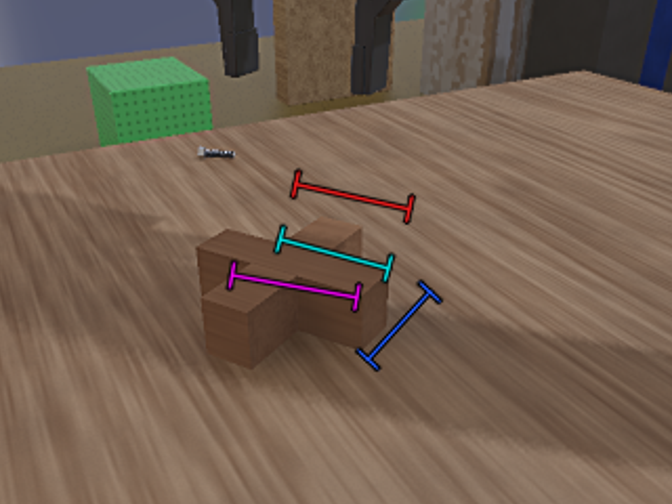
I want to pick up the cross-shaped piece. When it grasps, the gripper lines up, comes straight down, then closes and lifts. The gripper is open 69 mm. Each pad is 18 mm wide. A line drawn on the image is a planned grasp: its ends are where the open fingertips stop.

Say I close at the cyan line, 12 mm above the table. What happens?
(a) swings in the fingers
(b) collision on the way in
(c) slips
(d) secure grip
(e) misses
d
